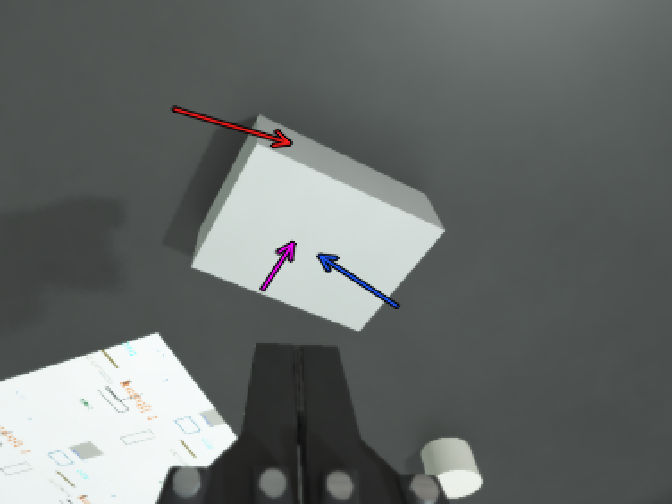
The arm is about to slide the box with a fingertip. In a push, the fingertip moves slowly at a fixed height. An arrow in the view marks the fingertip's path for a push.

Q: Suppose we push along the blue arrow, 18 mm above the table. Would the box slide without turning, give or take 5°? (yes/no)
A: no
